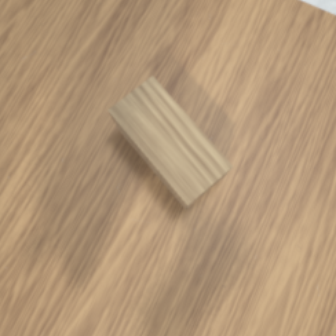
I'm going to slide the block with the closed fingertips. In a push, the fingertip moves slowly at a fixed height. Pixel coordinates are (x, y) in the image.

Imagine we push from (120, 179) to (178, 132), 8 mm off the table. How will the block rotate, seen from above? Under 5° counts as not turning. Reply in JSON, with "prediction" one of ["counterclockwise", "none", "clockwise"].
{"prediction": "clockwise"}
